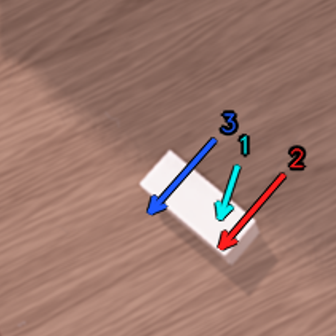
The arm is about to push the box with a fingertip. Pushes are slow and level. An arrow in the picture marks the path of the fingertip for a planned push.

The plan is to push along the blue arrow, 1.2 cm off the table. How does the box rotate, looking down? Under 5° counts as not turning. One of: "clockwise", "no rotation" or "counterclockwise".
counterclockwise
